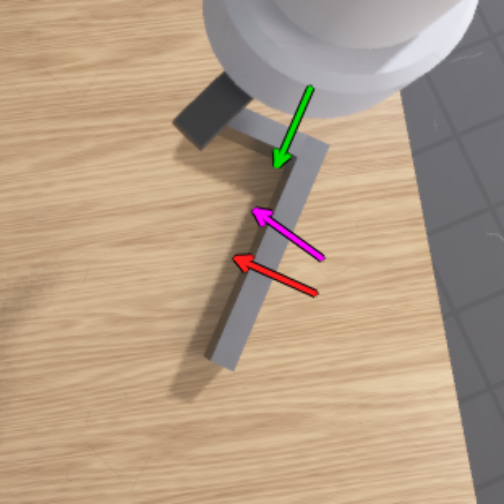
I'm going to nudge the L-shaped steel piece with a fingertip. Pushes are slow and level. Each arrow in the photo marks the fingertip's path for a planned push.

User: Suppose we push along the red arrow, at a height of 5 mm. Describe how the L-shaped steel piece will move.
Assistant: It slides, and turns clockwise by about 20° (seen from above).
